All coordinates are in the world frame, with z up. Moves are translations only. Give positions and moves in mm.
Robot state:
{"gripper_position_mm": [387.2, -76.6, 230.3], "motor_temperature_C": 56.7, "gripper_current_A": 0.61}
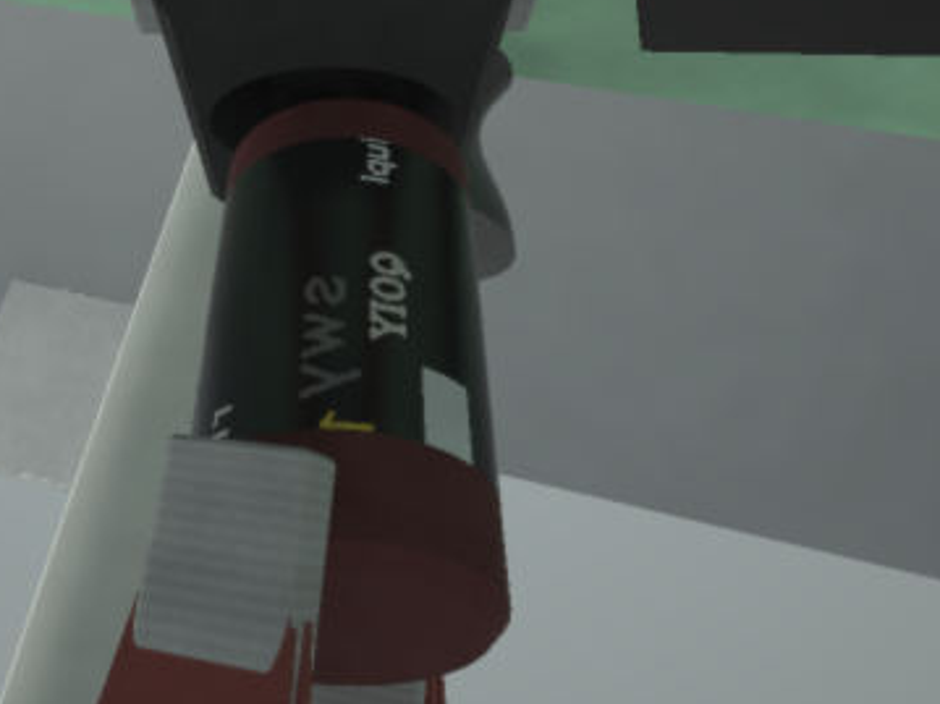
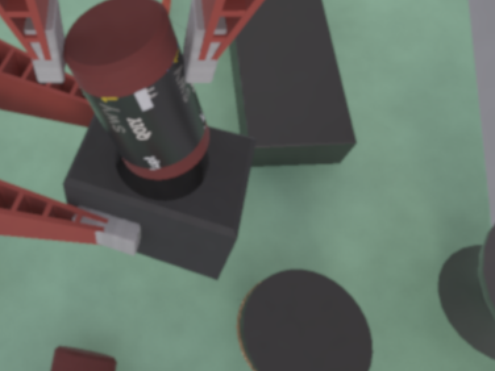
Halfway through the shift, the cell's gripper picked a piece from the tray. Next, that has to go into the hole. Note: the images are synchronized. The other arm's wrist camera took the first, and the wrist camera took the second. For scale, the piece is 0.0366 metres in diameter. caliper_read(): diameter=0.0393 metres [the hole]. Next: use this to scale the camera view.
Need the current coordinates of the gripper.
[387.2, -76.6, 230.3]
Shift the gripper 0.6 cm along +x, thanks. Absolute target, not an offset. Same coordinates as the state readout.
[393.2, -76.6, 230.3]
